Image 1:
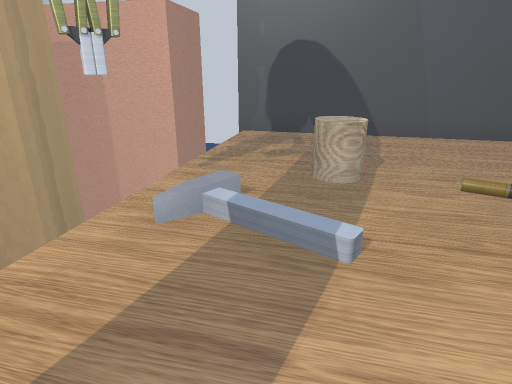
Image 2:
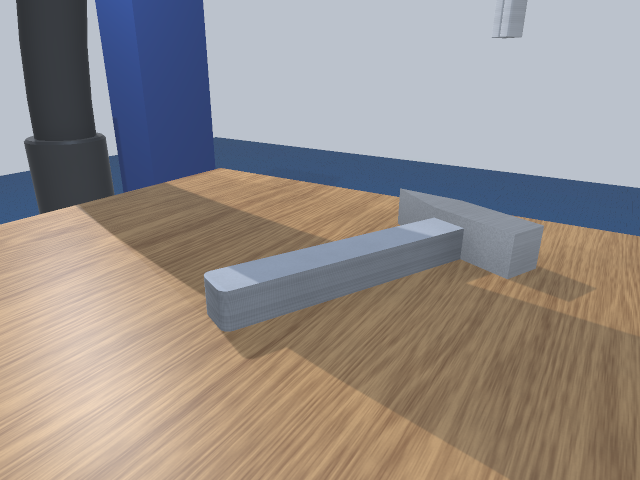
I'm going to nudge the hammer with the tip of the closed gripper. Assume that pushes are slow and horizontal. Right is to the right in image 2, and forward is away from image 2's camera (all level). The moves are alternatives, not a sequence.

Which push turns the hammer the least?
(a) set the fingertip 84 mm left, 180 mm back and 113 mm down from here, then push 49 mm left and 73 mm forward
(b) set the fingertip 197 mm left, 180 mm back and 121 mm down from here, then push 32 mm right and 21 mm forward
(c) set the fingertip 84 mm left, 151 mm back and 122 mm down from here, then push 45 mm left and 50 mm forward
(b)

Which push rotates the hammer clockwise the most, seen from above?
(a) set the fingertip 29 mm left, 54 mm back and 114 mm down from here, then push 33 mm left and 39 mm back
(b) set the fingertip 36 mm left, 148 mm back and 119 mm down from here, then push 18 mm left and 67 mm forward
(b)

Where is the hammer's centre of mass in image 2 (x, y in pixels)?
[457, 233]

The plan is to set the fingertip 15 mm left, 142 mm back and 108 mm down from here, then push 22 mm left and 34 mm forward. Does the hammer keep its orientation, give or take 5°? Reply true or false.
true

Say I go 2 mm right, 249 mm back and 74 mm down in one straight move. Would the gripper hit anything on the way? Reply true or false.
true

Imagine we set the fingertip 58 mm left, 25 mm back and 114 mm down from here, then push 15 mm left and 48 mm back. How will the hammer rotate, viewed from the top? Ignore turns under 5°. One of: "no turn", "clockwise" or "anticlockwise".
anticlockwise
